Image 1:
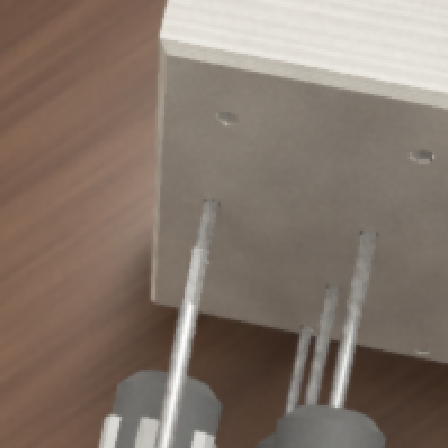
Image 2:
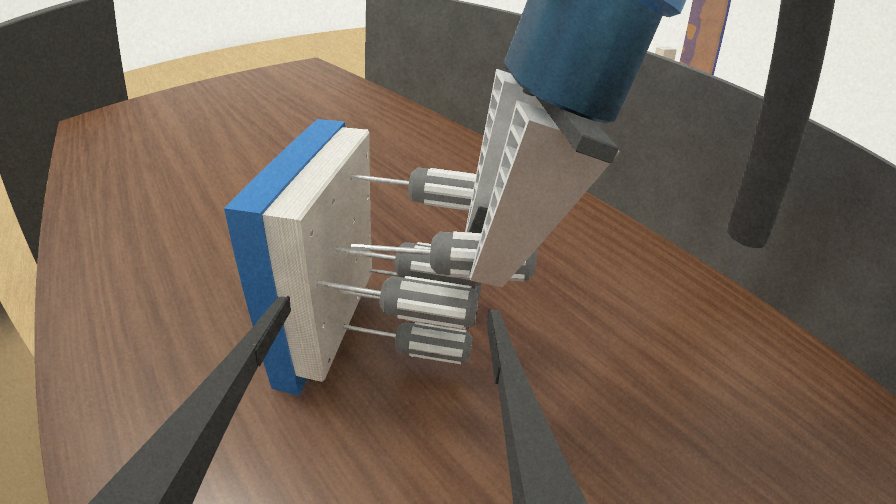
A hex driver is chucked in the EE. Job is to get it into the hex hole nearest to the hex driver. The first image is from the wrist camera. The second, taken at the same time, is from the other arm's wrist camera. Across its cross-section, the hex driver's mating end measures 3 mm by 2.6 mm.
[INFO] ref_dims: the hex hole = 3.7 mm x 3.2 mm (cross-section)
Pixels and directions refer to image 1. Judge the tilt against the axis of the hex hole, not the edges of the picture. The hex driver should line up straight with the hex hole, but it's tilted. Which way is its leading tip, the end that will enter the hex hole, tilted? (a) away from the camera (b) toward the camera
a
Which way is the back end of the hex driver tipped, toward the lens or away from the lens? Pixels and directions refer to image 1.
Toward the lens
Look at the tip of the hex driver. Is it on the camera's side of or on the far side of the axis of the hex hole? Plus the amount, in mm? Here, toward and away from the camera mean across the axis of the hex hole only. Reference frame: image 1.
4.4 mm to the far side
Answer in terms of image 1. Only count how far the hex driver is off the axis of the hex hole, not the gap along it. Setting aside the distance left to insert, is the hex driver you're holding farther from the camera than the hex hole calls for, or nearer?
Farther
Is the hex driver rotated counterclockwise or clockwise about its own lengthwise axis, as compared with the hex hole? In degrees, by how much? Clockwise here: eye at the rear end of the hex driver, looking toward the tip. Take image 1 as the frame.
Can't tell exactly from this view: somewhere between 34 deg clockwise and 12 deg counterclockwise. A closer look or another angle would help.
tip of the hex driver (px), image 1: [199, 250]
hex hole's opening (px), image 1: [227, 118]
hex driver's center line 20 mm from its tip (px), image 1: [178, 365]
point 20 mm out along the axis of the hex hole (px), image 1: [202, 234]
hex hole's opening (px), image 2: [311, 233]
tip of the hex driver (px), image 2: [351, 246]
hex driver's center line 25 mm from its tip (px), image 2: [400, 250]
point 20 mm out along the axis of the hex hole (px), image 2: [349, 239]
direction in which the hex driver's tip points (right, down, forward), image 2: [-0.99, -0.07, 0.10]
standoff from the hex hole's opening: 21.0 mm
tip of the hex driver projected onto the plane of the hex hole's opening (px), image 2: [312, 240]
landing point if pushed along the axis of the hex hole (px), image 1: [225, 132]
